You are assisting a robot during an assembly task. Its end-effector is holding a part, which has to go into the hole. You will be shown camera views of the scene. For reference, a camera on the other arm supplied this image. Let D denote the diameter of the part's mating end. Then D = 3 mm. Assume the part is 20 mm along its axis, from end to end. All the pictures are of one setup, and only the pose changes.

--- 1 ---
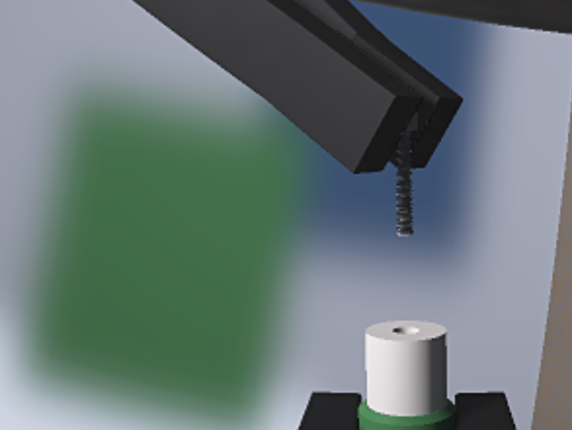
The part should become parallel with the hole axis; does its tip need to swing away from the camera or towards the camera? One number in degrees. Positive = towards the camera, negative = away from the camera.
0

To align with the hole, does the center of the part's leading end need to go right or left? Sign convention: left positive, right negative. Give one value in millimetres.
0.0

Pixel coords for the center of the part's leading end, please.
(404, 234)

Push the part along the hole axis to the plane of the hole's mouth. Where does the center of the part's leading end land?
(406, 330)

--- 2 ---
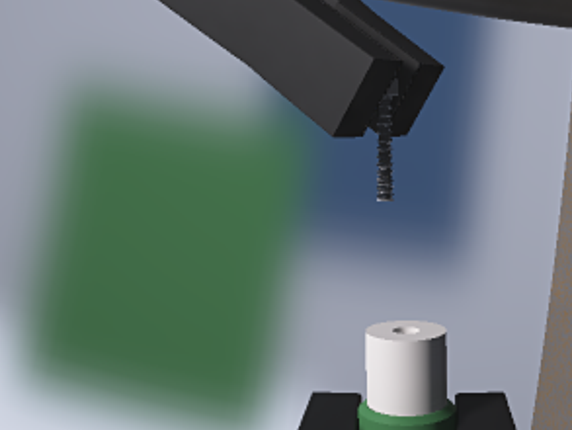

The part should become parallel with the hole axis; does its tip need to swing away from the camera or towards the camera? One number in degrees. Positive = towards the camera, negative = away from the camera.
0

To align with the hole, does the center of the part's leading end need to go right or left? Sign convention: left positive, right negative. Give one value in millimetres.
-3.2

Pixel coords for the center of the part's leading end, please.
(385, 200)

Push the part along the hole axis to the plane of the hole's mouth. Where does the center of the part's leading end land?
(386, 330)

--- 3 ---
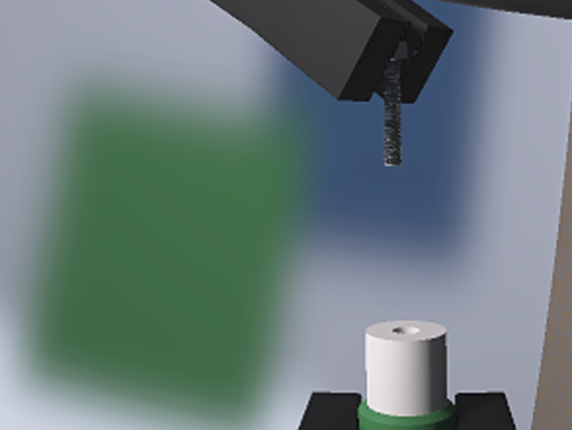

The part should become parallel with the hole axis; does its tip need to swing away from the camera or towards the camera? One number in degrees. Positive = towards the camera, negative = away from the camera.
10

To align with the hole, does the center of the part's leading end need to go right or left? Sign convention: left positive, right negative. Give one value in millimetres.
-1.8

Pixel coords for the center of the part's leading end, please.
(393, 164)

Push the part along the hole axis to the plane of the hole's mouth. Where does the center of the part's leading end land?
(395, 332)

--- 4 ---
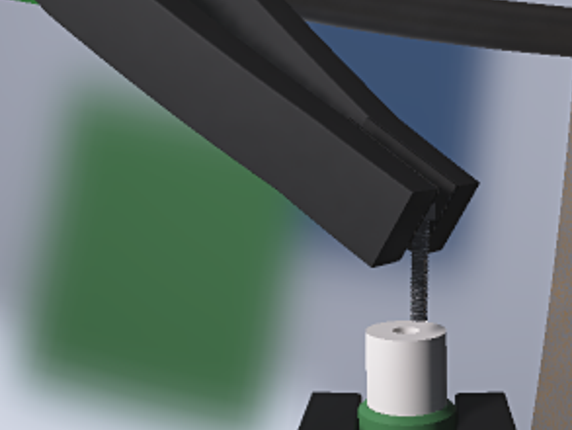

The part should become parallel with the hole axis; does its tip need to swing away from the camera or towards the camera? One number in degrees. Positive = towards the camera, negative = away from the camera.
1

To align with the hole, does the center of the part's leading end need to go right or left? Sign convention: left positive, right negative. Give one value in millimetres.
2.1

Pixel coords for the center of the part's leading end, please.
(418, 320)

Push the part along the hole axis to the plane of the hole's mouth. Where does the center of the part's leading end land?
(418, 332)

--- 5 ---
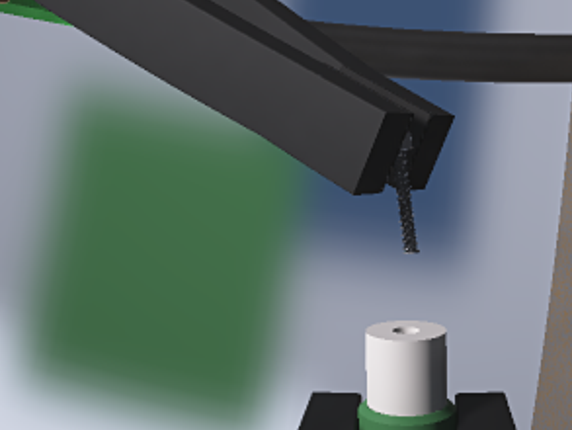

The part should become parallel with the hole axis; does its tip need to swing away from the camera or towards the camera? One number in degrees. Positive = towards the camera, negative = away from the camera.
-6

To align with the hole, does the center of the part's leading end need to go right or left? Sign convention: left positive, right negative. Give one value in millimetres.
1.0

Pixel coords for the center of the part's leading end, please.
(411, 253)

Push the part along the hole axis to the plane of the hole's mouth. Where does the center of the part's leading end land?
(412, 330)
